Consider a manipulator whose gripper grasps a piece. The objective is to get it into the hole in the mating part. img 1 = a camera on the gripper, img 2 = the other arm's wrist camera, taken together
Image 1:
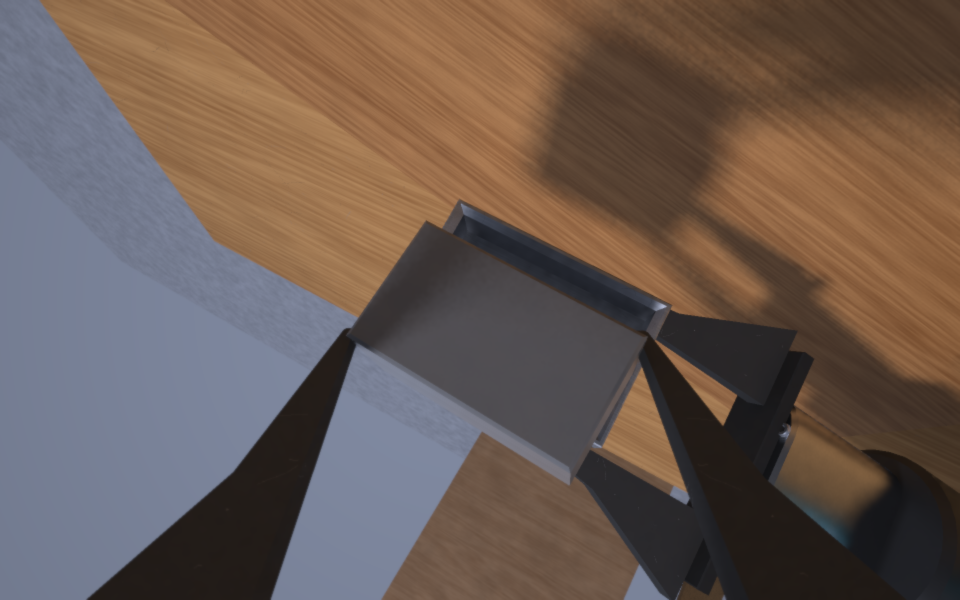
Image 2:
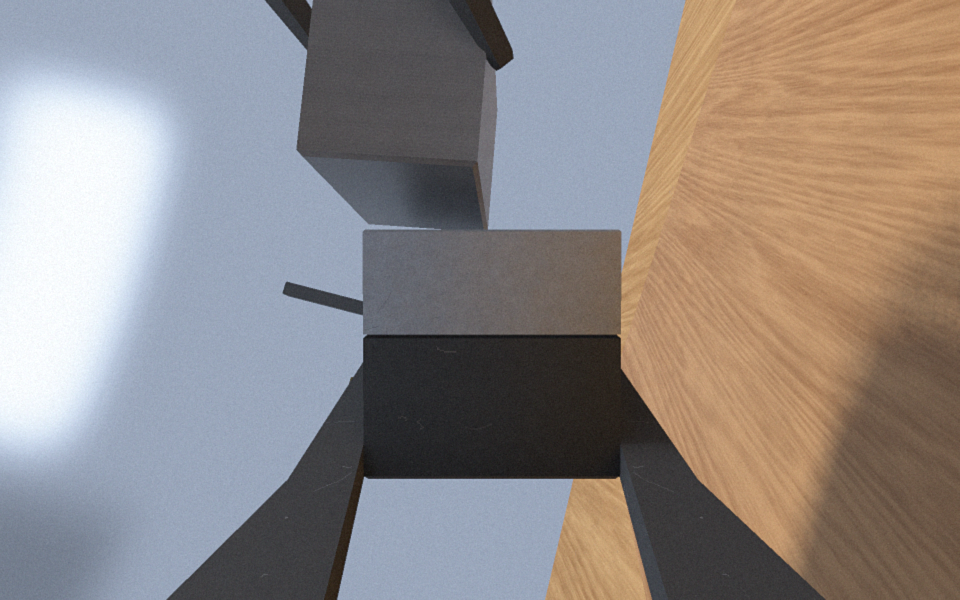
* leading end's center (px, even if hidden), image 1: (505, 372)
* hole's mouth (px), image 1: (527, 317)
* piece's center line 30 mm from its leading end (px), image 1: (493, 341)
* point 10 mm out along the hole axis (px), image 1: (527, 310)
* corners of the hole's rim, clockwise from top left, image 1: (463, 212), (657, 309), (596, 431), (398, 324)
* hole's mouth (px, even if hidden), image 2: (489, 242)
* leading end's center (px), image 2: (410, 201)
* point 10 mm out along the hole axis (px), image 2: (489, 197)
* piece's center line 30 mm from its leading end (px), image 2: (421, 72)
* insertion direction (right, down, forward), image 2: [0.00, 1.00, 0.03]
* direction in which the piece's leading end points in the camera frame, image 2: [-0.08, 0.99, -0.10]
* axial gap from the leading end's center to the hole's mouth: 8.9 mm
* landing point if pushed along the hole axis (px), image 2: (410, 241)
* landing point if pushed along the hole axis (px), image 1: (506, 376)

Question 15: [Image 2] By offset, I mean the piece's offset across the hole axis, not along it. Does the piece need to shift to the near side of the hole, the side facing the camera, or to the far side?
far

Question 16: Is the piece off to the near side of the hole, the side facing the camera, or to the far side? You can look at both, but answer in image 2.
near

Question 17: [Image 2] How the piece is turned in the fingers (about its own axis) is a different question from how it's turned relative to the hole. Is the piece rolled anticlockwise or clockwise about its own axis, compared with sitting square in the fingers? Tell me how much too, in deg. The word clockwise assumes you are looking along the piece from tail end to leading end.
clockwise, 31°

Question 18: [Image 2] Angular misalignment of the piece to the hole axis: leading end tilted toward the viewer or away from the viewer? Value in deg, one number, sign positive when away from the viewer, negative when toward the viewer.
-7

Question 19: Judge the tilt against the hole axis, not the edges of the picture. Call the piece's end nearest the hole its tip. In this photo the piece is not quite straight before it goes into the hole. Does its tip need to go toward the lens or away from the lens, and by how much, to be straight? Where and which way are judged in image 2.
Away from the lens, 7°

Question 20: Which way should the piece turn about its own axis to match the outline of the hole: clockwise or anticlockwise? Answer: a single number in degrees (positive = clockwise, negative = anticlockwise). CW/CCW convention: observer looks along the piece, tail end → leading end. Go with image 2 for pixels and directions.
-3

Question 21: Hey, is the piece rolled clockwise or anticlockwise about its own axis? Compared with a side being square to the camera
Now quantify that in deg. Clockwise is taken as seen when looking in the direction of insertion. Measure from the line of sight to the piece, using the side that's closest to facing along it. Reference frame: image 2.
clockwise, 10°

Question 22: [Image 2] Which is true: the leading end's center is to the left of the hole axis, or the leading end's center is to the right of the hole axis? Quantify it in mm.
left, 17.8 mm

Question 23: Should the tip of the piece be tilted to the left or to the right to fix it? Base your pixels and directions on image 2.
The tip should be tilted to the right.

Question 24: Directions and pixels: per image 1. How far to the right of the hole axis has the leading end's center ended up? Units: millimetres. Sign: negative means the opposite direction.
-6.1
